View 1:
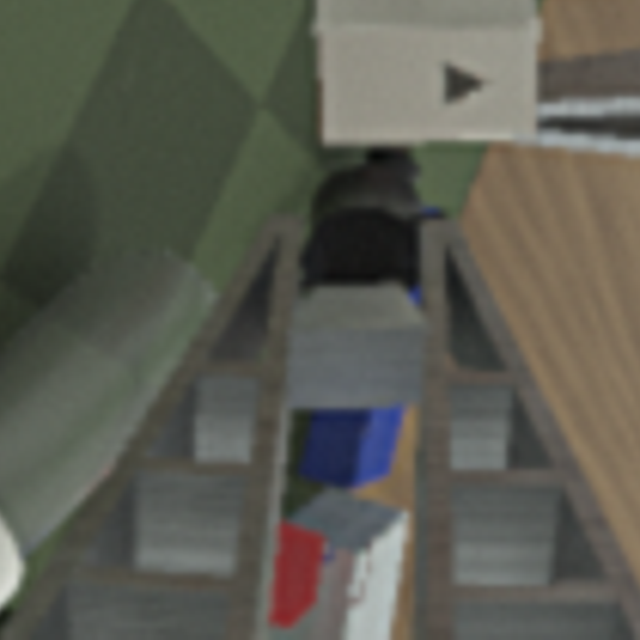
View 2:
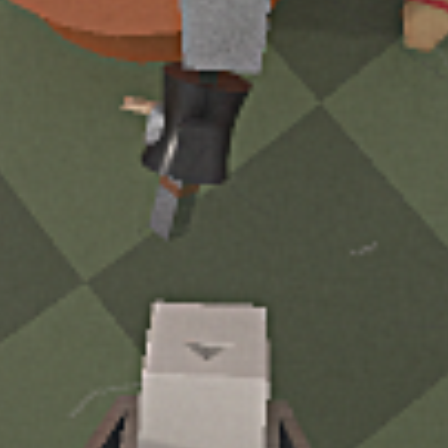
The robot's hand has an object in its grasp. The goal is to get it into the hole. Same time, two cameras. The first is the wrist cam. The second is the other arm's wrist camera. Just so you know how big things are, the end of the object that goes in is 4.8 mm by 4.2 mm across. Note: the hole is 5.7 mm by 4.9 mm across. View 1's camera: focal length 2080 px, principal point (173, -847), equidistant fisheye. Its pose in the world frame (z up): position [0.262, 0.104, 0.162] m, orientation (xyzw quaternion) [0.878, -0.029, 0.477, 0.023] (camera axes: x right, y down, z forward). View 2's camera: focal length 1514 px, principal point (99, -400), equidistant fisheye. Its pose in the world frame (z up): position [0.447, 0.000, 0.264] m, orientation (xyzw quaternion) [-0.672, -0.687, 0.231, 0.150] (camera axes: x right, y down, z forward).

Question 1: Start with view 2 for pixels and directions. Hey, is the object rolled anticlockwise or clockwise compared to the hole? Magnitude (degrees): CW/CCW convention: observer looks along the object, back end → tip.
Hard to tell from this view: probably between 9° clockwise and 22° anticlockwise. A closer look or another angle would help.

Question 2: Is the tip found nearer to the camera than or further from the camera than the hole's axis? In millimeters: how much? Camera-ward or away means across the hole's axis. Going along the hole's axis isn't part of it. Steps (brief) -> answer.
View 2: tip at (167, 233), hole at (207, 348)
View 1: tip at (368, 186), hole at (456, 85)
Let g be the gap along the axis, d the offset away from view 2's camera, and s the offset to the right in view 2
s ≈ -5.5 mm
In view 2 it looks 14.2 mm out along the axis: 0.91 g + 0.41 d + 0.01 s = 14.2
In view 1 it looks -9.3 mm across the axis (right is positive): -1.0 d + 0.02 s = -9.3
Solving: g = 11.5 mm, d = 9.2 mm
Final answer: 9.2 mm further

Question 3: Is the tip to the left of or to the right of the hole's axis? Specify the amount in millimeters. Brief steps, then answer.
Tip at (167, 233), hole at (207, 348)
Gap along the axis ≈ 11.4 mm
Pushed straight in, it lands at (162, 316)
Its miss has a component of 45.9 px to the left
Scale that way ≈ 8.29 px/mm
Offset = 45.9 / 8.29 = 5.5 mm
Final answer: 5.5 mm left

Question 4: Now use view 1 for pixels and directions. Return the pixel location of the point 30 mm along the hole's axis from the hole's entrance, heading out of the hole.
(462, 229)

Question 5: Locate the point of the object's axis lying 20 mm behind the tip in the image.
(363, 256)

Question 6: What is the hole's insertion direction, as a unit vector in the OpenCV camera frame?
[0.11, -0.03, 0.99]

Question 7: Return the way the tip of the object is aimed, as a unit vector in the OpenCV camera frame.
[0.11, 0.15, 0.98]

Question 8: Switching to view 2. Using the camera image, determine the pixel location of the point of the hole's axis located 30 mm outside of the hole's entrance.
(221, 113)

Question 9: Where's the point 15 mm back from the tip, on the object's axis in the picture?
(196, 122)

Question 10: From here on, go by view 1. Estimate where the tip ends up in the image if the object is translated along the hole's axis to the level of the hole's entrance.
(370, 133)

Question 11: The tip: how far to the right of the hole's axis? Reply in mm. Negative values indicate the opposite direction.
-9.0

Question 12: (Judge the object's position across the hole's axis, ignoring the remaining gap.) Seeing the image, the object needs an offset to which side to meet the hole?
The right
